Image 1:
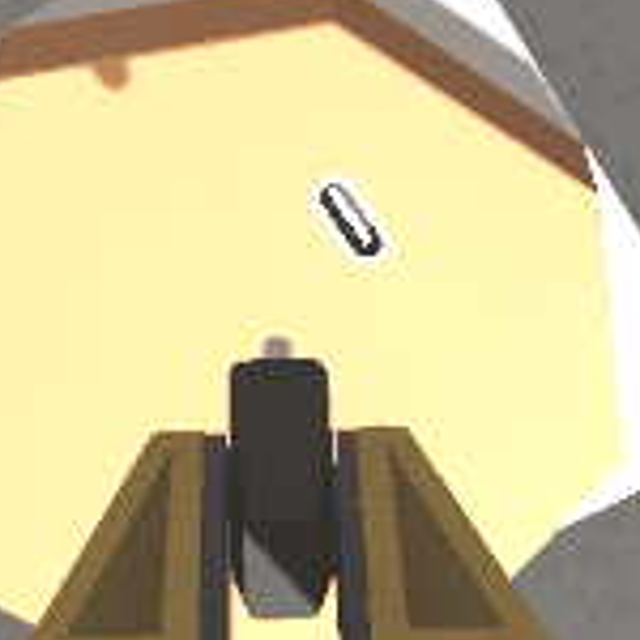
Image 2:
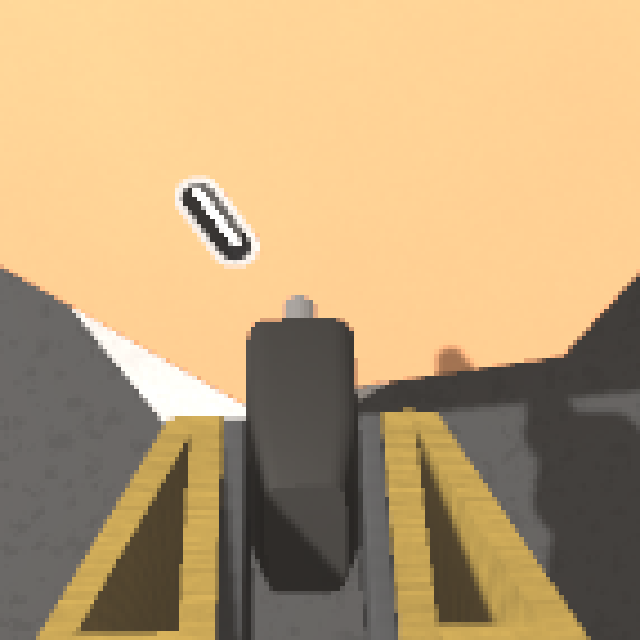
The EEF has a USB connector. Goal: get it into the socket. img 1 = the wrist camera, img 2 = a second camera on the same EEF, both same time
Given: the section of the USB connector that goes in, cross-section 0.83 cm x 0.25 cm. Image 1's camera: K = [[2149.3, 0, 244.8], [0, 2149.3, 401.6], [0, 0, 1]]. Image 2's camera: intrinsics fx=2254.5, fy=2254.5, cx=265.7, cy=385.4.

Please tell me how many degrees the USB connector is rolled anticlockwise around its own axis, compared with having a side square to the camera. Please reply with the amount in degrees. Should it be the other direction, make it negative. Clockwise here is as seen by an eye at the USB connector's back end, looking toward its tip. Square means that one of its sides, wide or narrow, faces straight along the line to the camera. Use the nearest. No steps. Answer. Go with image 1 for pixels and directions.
0
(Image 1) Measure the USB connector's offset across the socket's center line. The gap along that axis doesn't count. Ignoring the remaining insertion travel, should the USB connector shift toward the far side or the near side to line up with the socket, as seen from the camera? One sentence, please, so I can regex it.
It should shift toward the near side.
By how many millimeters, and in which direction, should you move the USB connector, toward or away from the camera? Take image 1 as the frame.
2 mm toward the camera
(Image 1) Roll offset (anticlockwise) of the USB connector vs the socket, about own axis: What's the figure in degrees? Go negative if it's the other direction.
-31
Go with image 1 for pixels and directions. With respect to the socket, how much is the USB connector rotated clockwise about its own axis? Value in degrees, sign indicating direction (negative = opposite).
+31
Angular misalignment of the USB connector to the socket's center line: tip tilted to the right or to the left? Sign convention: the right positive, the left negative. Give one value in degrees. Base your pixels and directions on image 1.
0
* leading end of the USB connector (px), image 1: [278, 376]
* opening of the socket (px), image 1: [351, 220]
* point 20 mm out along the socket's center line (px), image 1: [361, 335]
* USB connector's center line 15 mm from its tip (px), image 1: [280, 480]
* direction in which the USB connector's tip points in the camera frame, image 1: [0.00, -0.55, 0.83]
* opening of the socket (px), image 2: [217, 222]
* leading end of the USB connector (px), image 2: [300, 338]
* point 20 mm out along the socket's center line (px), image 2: [212, 343]
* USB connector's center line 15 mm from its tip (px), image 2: [302, 446]
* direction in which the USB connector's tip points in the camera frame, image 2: [0.00, -0.55, 0.83]
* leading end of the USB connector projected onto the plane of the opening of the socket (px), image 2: [296, 199]
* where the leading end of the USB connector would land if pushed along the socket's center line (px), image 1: [274, 242]
